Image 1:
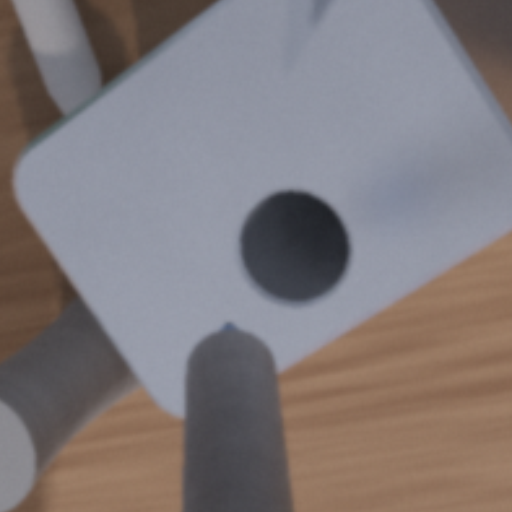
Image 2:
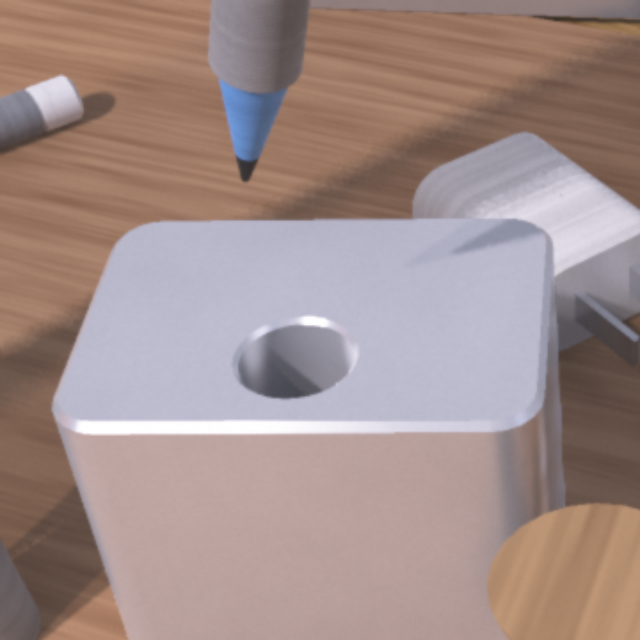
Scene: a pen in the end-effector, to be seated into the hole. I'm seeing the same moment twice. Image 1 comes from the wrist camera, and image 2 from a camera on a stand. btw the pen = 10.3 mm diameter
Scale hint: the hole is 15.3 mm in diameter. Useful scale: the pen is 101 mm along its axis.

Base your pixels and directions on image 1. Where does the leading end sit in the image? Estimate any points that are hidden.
[228, 325]
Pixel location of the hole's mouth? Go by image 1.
[292, 247]
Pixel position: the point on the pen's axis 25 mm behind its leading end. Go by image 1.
[231, 391]
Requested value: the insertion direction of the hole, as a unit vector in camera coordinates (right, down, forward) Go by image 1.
[0.31, -0.37, 0.87]
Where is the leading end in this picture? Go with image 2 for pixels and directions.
[245, 179]
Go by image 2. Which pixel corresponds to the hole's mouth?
[295, 356]
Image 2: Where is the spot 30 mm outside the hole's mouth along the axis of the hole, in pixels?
[259, 165]
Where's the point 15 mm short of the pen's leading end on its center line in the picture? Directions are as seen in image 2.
[253, 84]
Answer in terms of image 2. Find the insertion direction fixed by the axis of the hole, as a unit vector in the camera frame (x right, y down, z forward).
[0.03, 0.73, 0.68]
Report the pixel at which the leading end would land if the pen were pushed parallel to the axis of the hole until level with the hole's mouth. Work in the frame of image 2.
[282, 366]
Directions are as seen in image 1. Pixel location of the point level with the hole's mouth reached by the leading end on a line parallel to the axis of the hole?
[292, 265]
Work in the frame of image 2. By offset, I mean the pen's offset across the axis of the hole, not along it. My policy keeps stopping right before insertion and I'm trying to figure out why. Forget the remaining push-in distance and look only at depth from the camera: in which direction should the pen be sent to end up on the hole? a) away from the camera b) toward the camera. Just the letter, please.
a
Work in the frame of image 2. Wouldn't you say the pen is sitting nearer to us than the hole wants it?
Yes
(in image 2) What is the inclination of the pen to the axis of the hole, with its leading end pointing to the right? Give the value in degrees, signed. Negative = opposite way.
-11
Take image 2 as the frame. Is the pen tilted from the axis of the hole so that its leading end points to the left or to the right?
Left
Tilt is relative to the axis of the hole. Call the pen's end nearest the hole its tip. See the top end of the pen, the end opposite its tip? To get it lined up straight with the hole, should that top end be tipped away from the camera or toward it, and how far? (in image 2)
Away from the camera, 14 degrees.
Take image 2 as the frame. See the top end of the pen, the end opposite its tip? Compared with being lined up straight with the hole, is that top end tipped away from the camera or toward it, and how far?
Toward the camera, 14 degrees.
